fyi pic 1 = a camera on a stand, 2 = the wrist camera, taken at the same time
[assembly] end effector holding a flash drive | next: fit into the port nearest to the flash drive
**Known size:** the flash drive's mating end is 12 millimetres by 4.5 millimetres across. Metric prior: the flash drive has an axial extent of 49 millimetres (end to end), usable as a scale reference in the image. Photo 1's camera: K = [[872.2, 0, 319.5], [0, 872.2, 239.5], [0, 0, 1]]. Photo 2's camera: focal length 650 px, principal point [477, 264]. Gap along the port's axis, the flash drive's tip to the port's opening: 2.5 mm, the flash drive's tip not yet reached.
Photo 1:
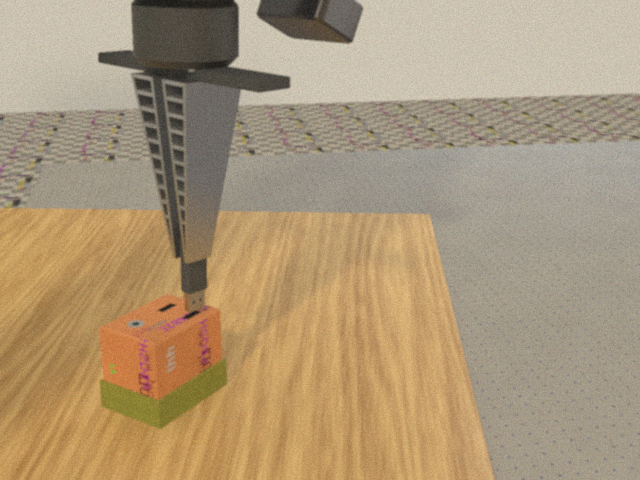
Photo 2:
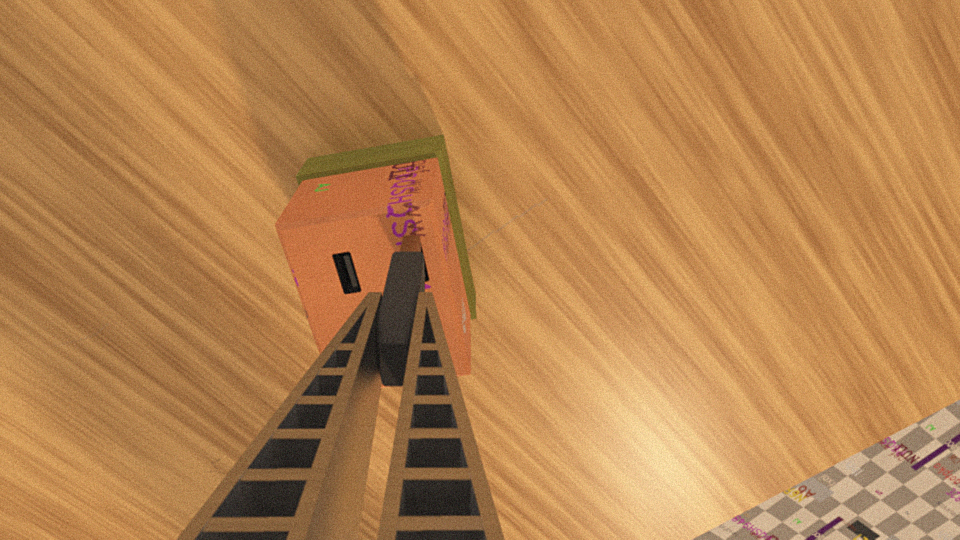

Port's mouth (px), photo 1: [191, 314]
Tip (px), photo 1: [194, 308]
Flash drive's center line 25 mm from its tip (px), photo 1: [193, 268]
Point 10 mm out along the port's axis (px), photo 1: [190, 299]
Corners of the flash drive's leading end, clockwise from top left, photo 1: [184, 310], [200, 305], [205, 307], [189, 313]
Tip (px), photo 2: [412, 256]
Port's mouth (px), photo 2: [415, 262]
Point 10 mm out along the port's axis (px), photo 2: [413, 280]
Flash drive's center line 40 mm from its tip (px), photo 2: [398, 339]
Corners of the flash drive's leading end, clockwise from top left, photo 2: [402, 234], [420, 235], [421, 276], [404, 276]
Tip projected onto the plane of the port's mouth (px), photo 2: [413, 251]
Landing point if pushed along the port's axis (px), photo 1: [195, 312]

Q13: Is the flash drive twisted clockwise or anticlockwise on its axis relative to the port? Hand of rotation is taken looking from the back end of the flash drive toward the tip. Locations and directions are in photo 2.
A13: Clockwise

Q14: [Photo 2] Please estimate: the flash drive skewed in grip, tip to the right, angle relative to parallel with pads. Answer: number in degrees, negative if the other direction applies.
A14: 0.0

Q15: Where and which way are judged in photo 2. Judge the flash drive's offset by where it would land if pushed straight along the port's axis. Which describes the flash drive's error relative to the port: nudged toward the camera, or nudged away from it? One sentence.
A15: It's nudged toward the camera.

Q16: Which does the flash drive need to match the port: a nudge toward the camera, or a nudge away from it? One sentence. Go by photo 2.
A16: It needs a nudge away from the camera.

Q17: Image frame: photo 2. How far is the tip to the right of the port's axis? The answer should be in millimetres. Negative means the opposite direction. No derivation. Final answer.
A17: -1.1

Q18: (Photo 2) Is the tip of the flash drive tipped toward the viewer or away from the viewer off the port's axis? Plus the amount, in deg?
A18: Away, 1.6 degrees

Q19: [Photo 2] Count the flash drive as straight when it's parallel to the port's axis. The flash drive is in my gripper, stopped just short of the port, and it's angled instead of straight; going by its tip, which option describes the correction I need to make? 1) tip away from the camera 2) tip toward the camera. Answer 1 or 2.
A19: 2
